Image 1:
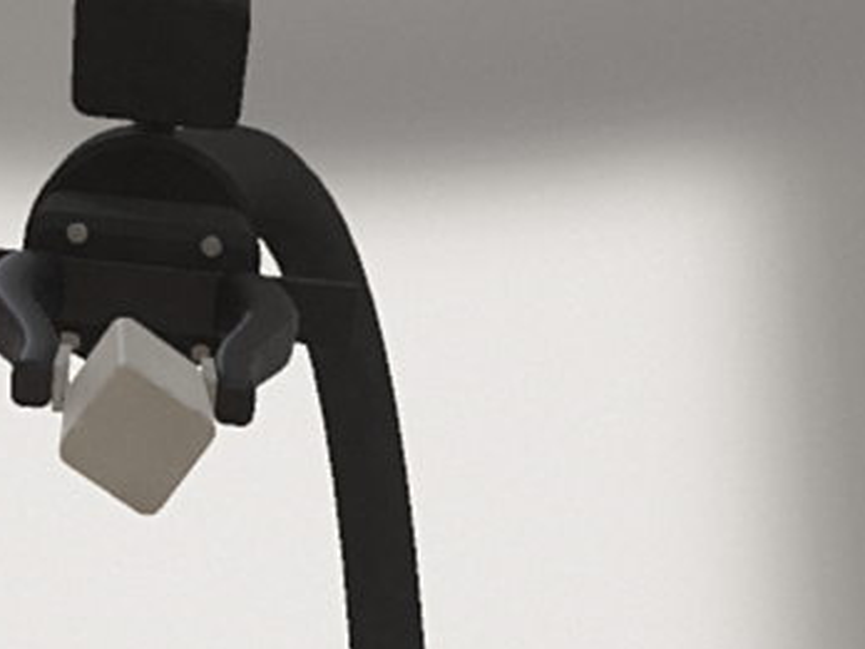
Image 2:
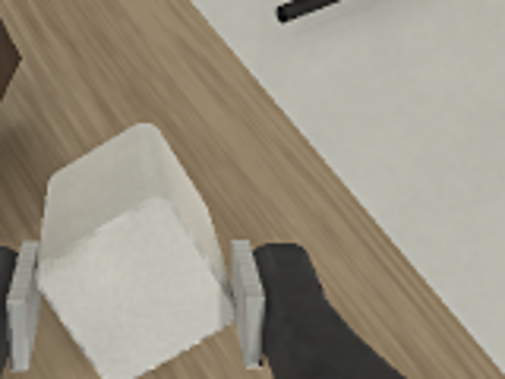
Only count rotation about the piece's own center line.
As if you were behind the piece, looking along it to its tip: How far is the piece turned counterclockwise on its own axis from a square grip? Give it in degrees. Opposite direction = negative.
+30.9
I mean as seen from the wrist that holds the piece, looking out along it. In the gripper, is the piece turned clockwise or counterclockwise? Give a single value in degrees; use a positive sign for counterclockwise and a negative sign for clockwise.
+30.9
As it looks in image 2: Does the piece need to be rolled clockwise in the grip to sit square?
yes
